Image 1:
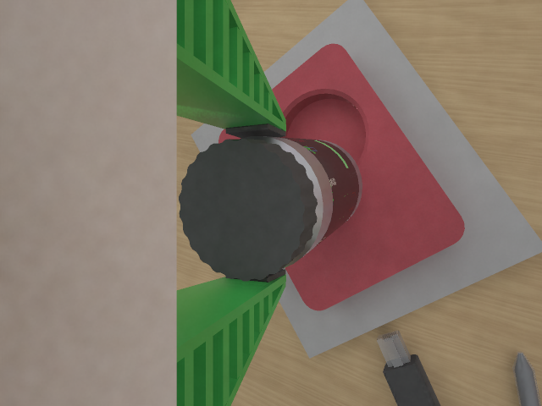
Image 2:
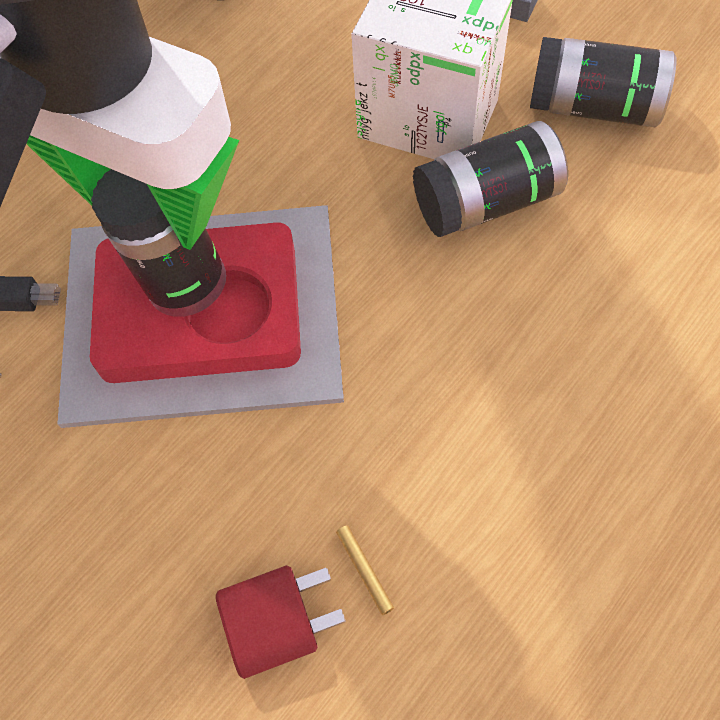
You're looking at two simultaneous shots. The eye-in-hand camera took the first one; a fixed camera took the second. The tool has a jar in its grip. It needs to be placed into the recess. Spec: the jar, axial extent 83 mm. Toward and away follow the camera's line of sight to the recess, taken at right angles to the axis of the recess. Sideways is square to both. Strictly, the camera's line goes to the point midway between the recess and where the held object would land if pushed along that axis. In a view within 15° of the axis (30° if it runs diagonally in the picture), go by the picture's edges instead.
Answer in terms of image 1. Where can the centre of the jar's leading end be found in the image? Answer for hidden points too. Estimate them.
x=317, y=185
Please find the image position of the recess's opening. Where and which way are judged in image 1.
x=318, y=138
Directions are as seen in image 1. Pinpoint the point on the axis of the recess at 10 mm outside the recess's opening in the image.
x=312, y=134
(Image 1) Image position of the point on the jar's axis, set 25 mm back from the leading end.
x=300, y=191
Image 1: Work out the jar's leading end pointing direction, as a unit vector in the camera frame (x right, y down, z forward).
[0.42, -0.14, 0.90]
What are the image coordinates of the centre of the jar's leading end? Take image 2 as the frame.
x=188, y=284
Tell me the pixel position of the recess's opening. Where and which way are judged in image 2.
x=227, y=303
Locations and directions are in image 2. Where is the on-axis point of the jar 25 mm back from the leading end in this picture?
x=173, y=258
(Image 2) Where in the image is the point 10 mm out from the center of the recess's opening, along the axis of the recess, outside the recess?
x=224, y=295
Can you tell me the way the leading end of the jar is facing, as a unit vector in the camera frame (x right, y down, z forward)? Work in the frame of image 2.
[0.17, 0.49, 0.86]
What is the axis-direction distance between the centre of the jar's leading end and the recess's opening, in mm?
4
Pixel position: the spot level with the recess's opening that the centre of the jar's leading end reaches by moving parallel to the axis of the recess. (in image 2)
x=189, y=287
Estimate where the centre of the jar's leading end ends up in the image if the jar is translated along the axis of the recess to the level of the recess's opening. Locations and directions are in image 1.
x=319, y=186
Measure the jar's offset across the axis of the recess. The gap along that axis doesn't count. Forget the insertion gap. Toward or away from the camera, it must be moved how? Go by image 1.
Away from the camera
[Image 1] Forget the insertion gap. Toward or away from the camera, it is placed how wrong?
Too much toward the camera
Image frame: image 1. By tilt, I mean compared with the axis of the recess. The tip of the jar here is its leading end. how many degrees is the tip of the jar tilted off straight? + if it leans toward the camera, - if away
-3°
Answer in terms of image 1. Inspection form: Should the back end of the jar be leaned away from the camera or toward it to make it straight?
The back end should be leaned 3° away from the camera.
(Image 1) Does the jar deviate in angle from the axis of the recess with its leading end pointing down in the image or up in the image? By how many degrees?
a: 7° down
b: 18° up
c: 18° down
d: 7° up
d
